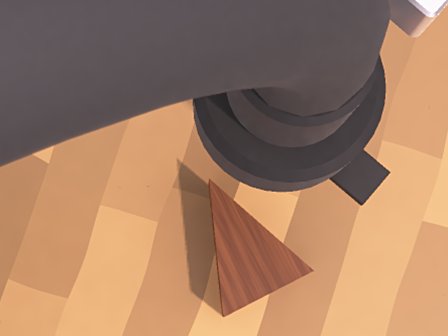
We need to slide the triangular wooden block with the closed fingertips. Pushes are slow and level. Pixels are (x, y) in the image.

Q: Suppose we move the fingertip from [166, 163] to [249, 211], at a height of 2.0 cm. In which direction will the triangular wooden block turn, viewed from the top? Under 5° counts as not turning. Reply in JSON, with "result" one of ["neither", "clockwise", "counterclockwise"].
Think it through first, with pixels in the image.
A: In the image, it goes mostly right.
The center of mass is at [247, 256].
The push's line passes above the center of mass.
Pushing right, above the center of mass, turns it clockwise.
Answer: {"result": "clockwise"}
